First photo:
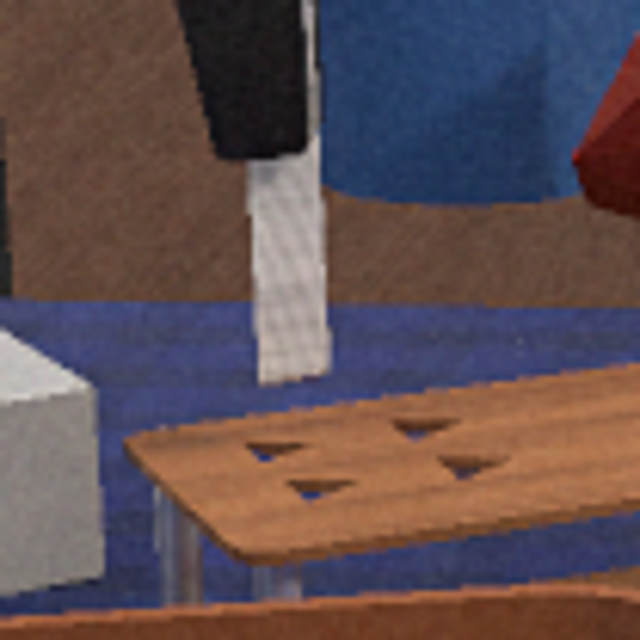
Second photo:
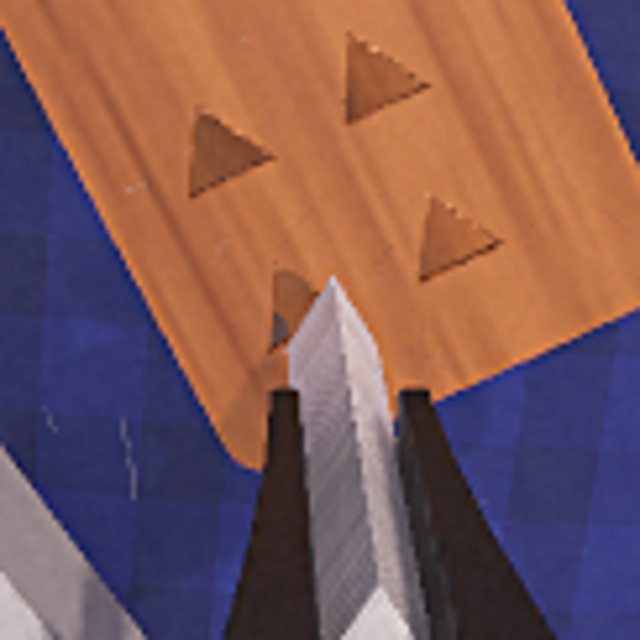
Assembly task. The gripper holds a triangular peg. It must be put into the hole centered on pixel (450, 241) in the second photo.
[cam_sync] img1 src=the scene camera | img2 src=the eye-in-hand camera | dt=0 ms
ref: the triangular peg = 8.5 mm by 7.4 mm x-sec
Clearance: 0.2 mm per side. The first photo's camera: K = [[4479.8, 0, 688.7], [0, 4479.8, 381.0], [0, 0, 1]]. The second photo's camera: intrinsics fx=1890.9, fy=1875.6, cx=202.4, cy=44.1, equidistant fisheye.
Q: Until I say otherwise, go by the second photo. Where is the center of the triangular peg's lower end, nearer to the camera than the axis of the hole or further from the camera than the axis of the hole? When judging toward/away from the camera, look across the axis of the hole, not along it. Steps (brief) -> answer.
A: The second photo: tip at (331, 320), hole at (450, 241)
The first photo: tip at (286, 377), hole at (318, 486)
Let g be the gap along the axis, d the offset away from the second photo's camera, and s the offset to the right in the second photo
s ≈ -12.9 mm
In the second photo it looks 3.3 mm out along the axis: 0.33 g + 0.94 d + 0.1 s = 3.3
In the first photo it looks 12.5 mm out along the axis: 0.95 g - 0.03 d - 0.3 s = 12.5
Solving: g = 9.1 mm, d = 1.7 mm
So: further
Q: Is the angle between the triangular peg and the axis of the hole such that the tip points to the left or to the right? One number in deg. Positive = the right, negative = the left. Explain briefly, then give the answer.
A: Tip at (331, 320)
50 mm back along its center line: (366, 567)
If it were straight, that would be at (366, 567)
The difference has a component of 0.0 px to the left
At about 14.39 px/mm, that's 0.0 / 14.39 = 0.0 mm
Its rear end leans asin(0.0 / 50) = 0° that way
So: 0
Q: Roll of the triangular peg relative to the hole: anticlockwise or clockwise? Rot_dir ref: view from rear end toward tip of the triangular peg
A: clockwise
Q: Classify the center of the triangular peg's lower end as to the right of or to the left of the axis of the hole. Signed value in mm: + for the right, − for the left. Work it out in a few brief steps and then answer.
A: Tip at (331, 320), hole at (450, 241)
Gap along the axis ≈ 9.1 mm
Pushed straight in, it lands at (327, 288)
Its miss has a component of 130.9 px to the left
Scale that way ≈ 10.15 px/mm
Offset = 130.9 / 10.15 = 12.9 mm
So: -12.9
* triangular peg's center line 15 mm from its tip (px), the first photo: (280, 248)
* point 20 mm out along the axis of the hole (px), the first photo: (309, 312)
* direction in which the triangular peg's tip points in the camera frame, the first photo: [0.02, 0.96, 0.28]
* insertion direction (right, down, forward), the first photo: [0.02, 0.96, 0.28]
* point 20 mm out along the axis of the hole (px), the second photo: (475, 311)
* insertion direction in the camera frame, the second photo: [0.02, -0.21, 0.98]
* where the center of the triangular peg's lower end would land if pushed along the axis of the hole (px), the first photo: (290, 454)
